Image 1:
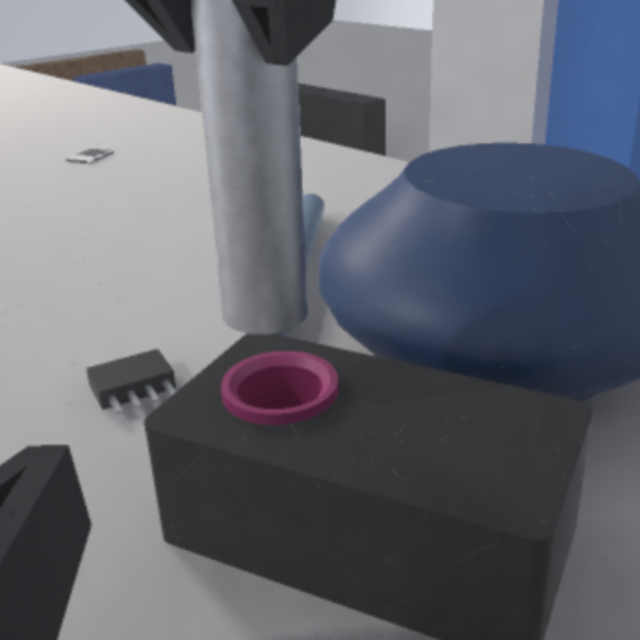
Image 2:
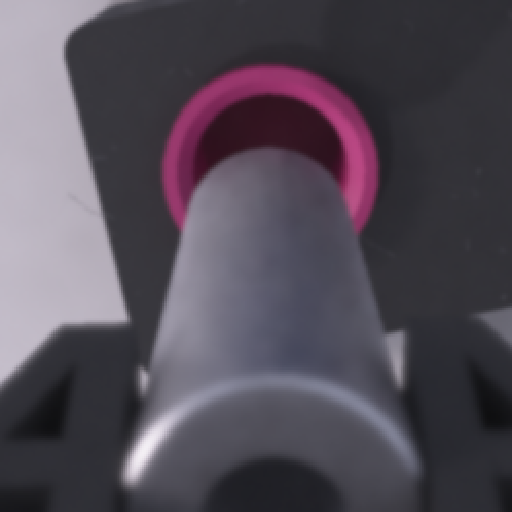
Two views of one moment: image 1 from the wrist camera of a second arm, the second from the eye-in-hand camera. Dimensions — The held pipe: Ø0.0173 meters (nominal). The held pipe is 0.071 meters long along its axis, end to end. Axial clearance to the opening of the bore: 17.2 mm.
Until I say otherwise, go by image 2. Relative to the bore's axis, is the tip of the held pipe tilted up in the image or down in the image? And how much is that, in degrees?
0°

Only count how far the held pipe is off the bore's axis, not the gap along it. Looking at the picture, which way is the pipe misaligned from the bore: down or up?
Down

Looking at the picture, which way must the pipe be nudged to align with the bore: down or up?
Up

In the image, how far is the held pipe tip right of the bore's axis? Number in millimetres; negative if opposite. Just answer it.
0

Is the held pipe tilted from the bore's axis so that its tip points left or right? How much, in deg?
0°
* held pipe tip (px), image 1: (265, 313)
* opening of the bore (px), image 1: (279, 380)
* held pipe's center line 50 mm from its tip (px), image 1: (247, 58)
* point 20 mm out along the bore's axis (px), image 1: (274, 296)
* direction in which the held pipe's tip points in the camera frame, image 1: [0.00, 0.89, 0.45]
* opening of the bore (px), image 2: (270, 173)
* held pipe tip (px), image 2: (268, 229)
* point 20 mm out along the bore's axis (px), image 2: (270, 211)
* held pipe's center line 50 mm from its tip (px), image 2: (271, 398)
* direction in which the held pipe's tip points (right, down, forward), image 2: [-0.01, -0.12, 0.99]
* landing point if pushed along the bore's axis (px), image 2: (269, 195)
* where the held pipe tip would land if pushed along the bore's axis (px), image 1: (271, 385)

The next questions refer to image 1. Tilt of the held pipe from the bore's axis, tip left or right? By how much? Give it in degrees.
0°
